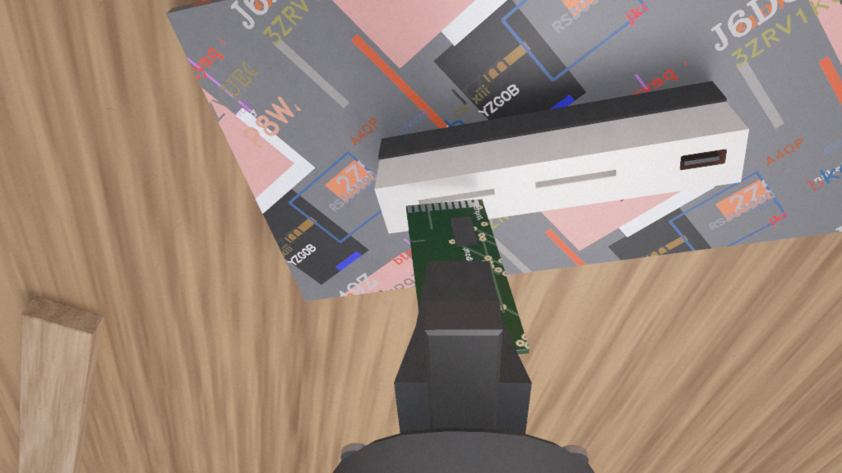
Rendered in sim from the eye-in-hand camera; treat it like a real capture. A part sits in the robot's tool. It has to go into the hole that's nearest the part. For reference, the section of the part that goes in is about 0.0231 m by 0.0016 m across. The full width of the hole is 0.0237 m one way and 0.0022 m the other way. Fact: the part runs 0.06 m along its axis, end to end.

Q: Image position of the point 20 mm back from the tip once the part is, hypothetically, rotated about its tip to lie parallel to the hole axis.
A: [443, 247]
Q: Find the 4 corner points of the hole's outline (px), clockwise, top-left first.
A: [418, 200], [493, 188], [494, 194], [419, 206]
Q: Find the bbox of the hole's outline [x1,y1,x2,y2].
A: [418, 188, 494, 206]
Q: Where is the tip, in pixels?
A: [444, 204]
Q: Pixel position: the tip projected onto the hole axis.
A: [456, 209]
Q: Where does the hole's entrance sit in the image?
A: [456, 197]
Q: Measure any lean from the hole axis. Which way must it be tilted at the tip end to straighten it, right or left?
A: right
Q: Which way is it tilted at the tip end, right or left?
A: left
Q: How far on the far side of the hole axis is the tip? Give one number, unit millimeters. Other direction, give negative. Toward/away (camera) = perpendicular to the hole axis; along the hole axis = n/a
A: -2.0
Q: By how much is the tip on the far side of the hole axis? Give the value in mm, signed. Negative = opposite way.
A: -2.0
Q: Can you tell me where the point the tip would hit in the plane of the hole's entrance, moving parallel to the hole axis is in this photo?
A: [444, 192]
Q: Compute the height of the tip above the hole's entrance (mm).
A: 6.0 mm
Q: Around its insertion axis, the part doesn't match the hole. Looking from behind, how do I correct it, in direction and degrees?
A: Counter-clockwise by 10°
